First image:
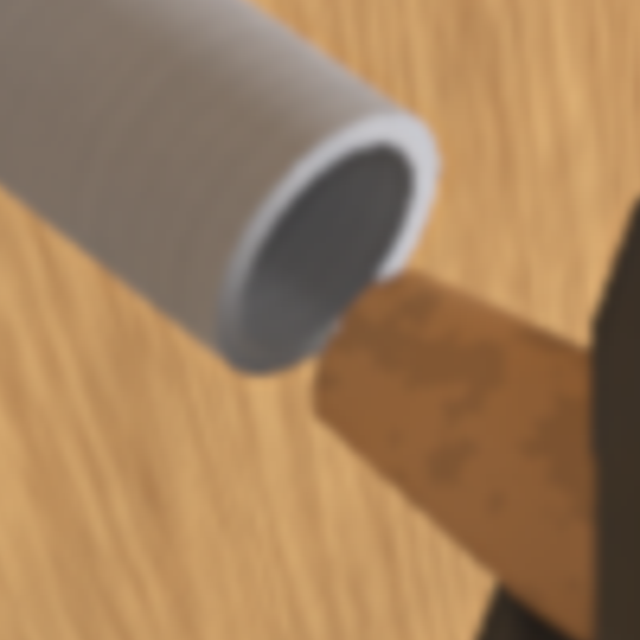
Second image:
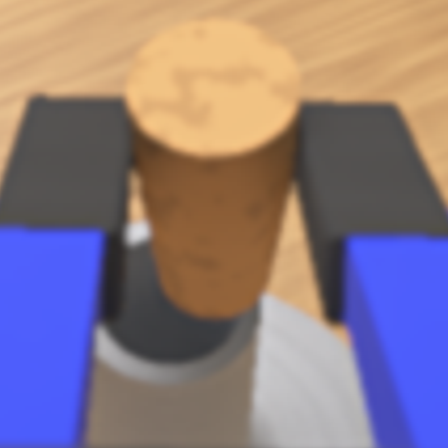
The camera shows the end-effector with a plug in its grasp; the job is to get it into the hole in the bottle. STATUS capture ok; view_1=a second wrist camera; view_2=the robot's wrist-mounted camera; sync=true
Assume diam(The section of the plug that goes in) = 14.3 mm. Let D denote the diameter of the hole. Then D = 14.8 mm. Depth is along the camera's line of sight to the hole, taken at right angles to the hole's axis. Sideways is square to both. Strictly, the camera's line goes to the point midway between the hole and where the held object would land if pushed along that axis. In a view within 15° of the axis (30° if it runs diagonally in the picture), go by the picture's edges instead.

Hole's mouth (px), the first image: (329, 247)
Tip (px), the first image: (372, 346)
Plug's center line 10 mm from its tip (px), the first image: (499, 430)
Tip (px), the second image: (215, 269)
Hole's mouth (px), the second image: (169, 298)
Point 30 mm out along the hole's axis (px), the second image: (174, 117)
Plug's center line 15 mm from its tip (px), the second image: (214, 175)
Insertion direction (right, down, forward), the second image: [-0.03, 0.70, 0.71]
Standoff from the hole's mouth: 4.7 mm
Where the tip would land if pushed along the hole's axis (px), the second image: (214, 295)
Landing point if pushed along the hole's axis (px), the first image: (316, 304)

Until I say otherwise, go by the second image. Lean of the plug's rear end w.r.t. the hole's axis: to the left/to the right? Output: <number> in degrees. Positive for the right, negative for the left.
-2.4

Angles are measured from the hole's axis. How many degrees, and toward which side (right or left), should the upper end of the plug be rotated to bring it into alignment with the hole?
2.4° to the right

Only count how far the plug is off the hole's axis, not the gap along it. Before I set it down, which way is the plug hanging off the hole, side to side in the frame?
Right

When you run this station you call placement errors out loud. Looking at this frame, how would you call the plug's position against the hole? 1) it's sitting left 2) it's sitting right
2

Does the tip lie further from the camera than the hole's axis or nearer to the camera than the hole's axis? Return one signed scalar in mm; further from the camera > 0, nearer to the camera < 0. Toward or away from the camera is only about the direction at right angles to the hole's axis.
0.6

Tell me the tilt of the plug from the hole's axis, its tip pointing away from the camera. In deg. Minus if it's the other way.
-2.2

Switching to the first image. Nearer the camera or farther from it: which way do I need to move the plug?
Nearer the camera.

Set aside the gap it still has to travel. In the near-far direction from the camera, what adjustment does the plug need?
Move it nearer the camera.
